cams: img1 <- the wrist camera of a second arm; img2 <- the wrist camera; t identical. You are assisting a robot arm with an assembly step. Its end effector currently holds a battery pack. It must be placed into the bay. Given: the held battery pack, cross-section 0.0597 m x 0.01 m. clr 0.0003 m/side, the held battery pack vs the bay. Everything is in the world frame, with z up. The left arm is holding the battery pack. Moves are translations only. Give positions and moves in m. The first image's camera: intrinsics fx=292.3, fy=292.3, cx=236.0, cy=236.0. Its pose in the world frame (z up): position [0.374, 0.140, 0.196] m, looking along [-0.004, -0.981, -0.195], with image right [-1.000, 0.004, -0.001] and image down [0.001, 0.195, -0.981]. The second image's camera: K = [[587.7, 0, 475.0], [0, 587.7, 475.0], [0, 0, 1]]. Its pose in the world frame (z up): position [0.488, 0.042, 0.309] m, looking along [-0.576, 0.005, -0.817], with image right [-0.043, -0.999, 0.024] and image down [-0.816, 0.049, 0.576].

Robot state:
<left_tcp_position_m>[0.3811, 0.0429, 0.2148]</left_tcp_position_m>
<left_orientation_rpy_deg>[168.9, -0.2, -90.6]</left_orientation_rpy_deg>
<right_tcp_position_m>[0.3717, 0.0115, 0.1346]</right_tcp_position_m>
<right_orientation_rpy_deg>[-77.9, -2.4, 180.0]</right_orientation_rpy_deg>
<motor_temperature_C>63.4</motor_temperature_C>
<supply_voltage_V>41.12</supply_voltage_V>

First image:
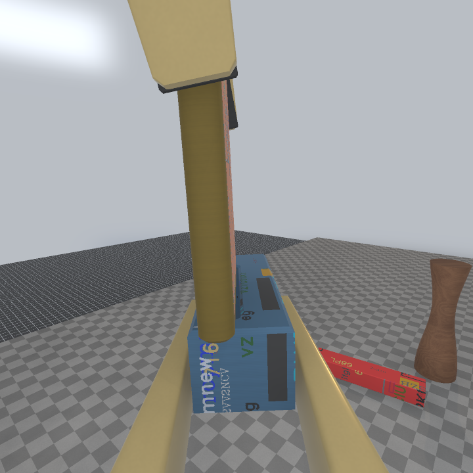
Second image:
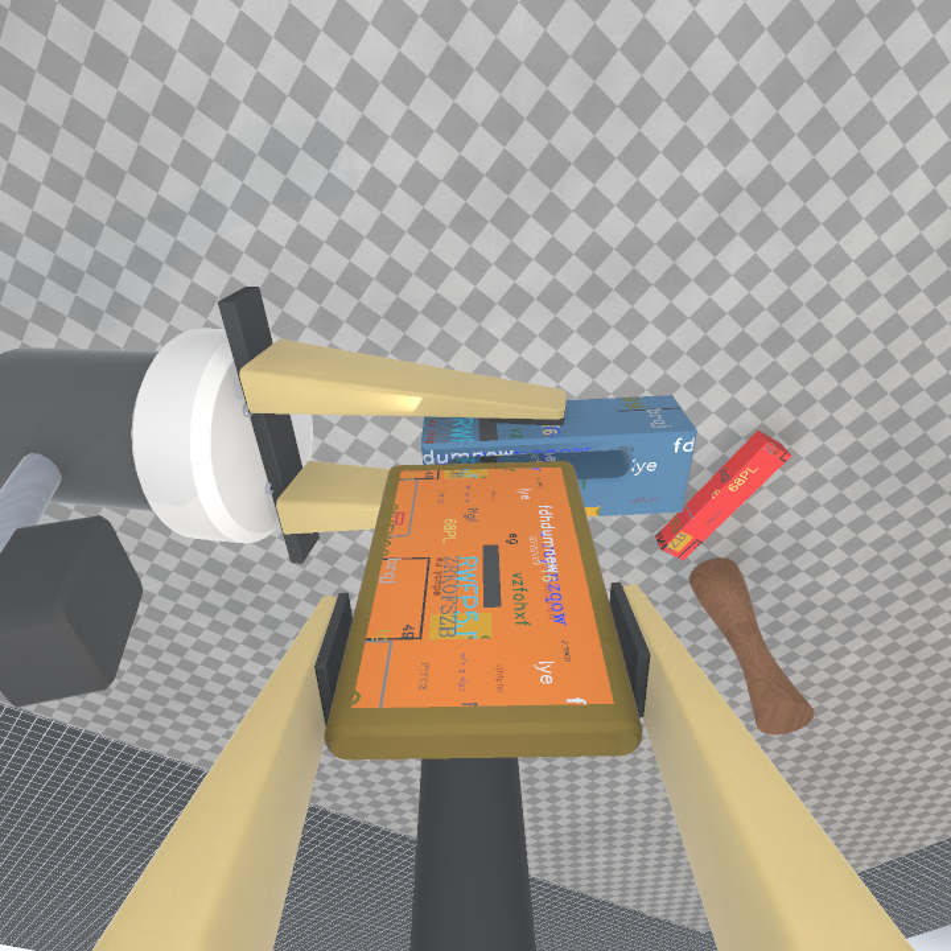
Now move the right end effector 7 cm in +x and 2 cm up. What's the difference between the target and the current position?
[0.0700, 0.0000, 0.0200]
